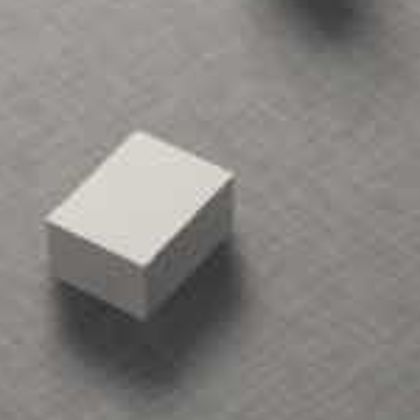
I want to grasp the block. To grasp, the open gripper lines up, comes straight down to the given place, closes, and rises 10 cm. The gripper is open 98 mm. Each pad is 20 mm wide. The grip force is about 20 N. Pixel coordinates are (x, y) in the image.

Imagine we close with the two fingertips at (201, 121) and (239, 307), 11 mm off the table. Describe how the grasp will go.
It slips out as the fingers close.
